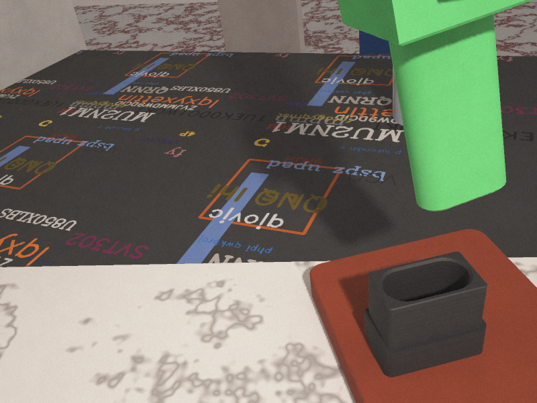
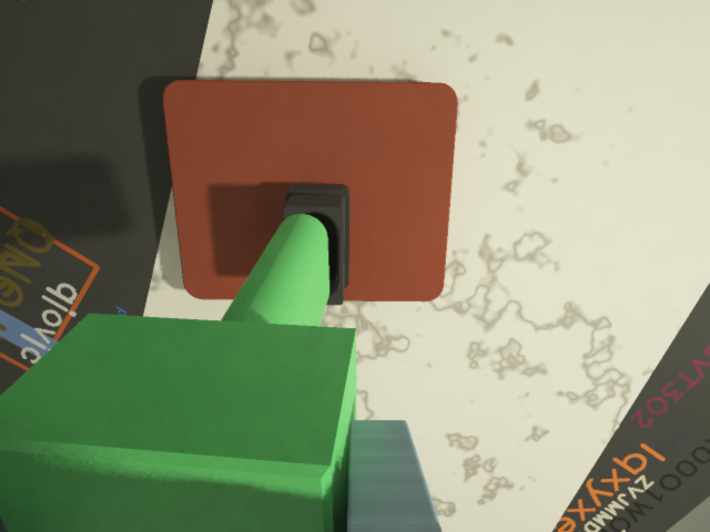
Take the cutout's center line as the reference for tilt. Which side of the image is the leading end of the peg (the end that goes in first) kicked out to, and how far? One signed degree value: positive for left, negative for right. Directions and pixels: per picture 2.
-4°

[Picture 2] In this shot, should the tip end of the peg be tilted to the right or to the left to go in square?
It should be tilted to the left.

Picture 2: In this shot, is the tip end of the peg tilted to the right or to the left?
It's tilted to the right.

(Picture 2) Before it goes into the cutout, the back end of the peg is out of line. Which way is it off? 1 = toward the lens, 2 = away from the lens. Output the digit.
2

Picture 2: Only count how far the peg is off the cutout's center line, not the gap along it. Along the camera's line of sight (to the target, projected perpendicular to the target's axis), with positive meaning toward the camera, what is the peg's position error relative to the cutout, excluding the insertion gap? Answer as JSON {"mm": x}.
{"mm": 11.3}
